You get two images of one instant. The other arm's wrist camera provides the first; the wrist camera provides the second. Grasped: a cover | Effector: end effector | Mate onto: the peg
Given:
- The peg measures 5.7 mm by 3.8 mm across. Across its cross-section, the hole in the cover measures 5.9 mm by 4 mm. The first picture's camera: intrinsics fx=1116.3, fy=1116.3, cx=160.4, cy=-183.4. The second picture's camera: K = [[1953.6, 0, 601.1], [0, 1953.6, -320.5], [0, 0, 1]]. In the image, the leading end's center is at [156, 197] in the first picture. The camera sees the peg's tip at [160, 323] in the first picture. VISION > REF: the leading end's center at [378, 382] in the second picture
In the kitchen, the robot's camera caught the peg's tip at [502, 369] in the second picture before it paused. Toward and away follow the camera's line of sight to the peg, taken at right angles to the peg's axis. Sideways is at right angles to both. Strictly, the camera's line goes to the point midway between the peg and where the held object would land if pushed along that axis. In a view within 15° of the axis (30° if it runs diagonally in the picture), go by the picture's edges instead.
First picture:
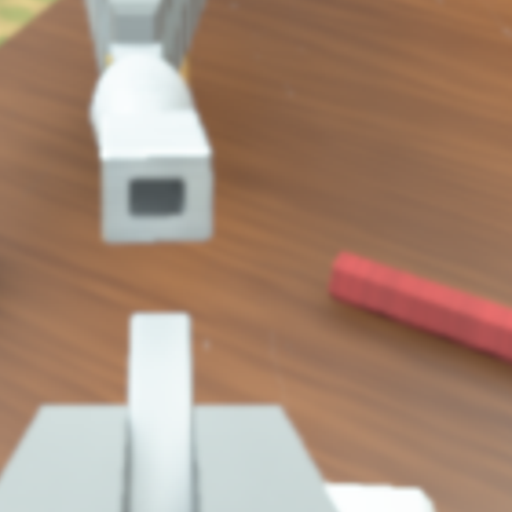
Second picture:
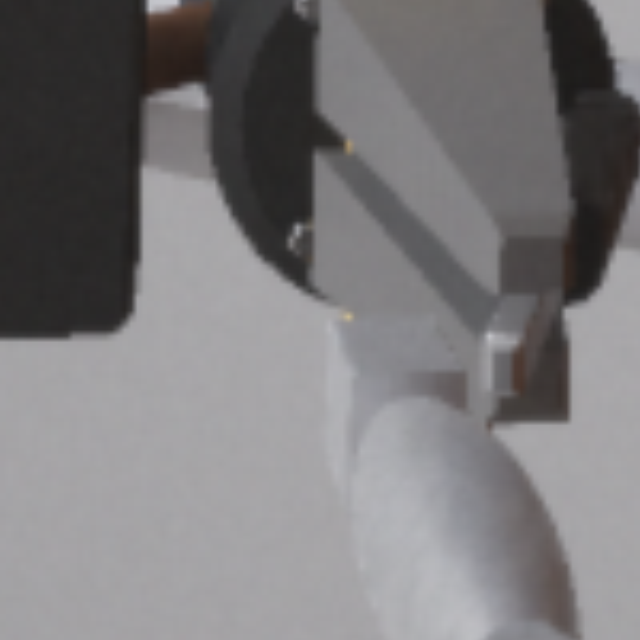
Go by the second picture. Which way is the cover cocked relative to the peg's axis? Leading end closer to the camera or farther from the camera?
Farther

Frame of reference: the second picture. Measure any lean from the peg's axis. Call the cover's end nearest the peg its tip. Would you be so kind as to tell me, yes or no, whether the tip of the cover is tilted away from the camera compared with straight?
Yes

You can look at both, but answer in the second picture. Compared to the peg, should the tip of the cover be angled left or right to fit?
Right.

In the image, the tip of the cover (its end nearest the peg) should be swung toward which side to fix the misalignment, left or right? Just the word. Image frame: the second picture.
right
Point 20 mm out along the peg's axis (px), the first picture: [160, 198]
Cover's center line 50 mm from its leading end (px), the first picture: [140, 95]
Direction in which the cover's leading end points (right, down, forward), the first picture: [0.05, -0.04, -1.00]
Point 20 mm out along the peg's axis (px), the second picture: [466, 450]
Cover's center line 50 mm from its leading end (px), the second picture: [483, 606]
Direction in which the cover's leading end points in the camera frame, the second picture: [-0.24, 0.07, 0.97]
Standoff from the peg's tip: 6.4 mm
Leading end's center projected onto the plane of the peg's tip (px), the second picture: [393, 358]
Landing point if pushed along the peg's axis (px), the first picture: [156, 237]

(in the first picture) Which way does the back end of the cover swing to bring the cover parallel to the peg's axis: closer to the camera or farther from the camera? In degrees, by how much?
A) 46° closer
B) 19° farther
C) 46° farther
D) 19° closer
D

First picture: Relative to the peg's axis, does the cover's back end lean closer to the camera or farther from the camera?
Farther
